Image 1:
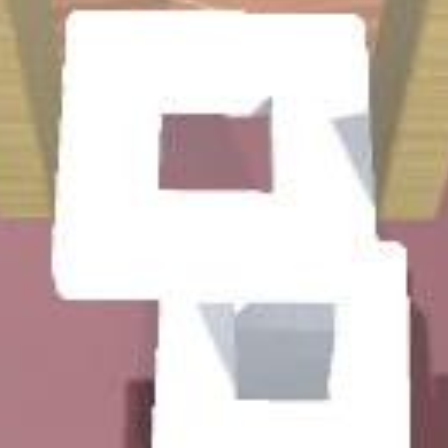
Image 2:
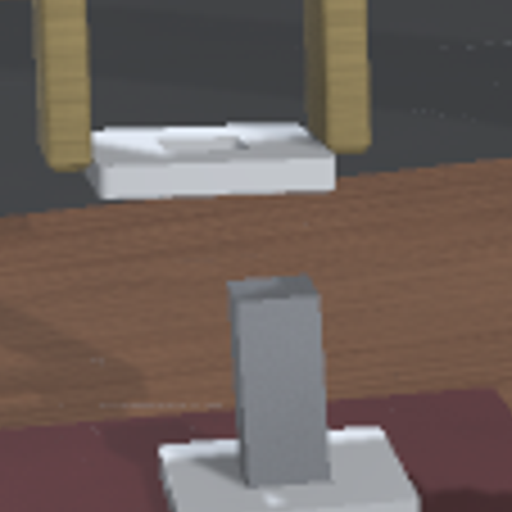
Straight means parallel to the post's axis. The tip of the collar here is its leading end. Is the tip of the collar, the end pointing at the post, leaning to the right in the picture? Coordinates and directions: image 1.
No
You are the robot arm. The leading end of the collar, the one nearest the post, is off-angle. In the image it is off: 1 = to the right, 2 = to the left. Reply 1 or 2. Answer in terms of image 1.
2
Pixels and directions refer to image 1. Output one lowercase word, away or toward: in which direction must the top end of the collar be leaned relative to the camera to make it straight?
toward
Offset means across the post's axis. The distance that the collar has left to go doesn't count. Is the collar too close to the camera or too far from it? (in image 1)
Too far
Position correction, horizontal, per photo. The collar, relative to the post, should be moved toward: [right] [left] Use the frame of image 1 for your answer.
Right
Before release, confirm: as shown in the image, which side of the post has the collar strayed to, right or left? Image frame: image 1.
Left
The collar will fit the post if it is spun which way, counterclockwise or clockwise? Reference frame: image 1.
clockwise
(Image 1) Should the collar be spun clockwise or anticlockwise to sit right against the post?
clockwise
